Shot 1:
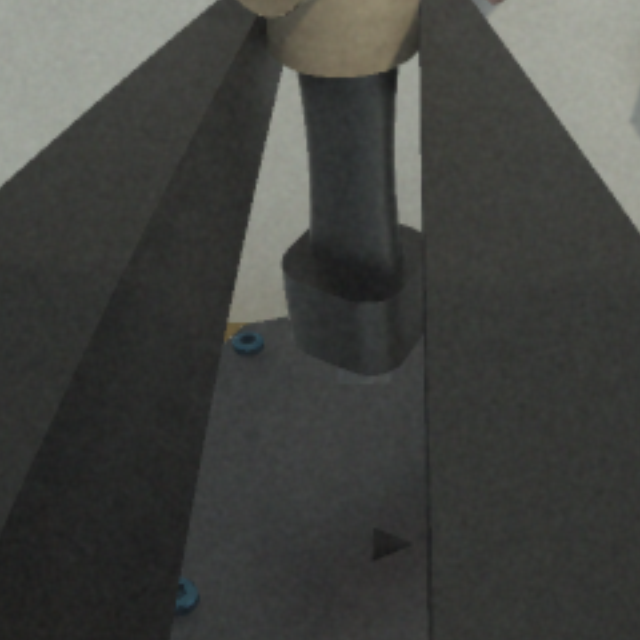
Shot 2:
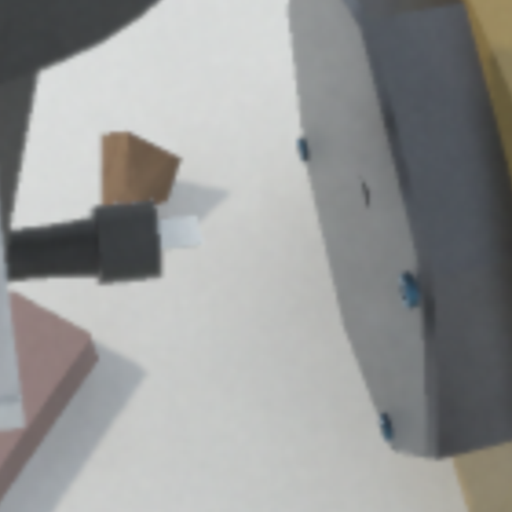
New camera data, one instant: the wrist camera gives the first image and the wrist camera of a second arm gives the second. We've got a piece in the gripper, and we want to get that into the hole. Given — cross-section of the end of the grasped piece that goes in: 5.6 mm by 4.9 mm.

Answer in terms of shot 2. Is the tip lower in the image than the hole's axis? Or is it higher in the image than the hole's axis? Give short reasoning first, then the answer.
Tip at (199, 235), hole at (366, 193)
Gap along the axis ≈ 28.5 mm
Pushed straight in, it lands at (368, 199)
Its miss has a component of 6.8 px down in the image
Scale that way ≈ 6.02 px/mm
Offset = 6.8 / 6.02 = 1.1 mm
Final answer: Lower
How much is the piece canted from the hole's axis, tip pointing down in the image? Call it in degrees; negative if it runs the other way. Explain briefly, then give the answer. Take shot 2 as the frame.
Tip at (199, 235)
30 mm back along its center line: (16, 255)
If it were straight, that would be at (20, 274)
The difference has a component of 19.4 px up in the image
At about 6.19 px/mm, that's 19.4 / 6.19 = 3.1 mm
Its rear end leans asin(3.1 / 30) = 6° that way, so its tip points down in the image
Final answer: 6
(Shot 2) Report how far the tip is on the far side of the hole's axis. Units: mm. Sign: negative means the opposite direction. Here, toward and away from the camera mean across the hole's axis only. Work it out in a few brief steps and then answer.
Shot 2: tip at (199, 235), hole at (366, 193)
Shot 1: tip at (364, 373), hole at (386, 544)
Let g be the gap along the axis, d the offset away from shot 2's camera, and s the offset downward in shot 2
s ≈ 1.1 mm
In shot 2 it looks 28.0 mm out along the axis: 0.98 g + 0.18 d = 28.0
In shot 1 it looks -1.3 mm across the axis (right is positive): 0.58 d - 0.81 s = -1.3
Solving: g = 28.7 mm, d = -0.7 mm
Final answer: -0.7
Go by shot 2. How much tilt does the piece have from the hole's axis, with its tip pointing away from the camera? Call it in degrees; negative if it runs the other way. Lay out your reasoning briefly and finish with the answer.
If it were straight, the piece would be seen about 88° from end-on
It's seen about 80° from end-on
Its rear end leans 88 - 80 = 8° closer to the camera, so its tip points farther from the camera
Final answer: 8
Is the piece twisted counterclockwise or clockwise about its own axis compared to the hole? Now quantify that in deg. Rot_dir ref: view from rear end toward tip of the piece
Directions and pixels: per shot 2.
27° clockwise
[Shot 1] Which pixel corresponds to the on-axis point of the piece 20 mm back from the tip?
(354, 230)
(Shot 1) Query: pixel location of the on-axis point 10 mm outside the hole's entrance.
(383, 491)
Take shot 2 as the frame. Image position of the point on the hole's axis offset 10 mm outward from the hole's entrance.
(307, 205)
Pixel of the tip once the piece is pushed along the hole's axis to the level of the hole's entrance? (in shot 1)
(376, 543)
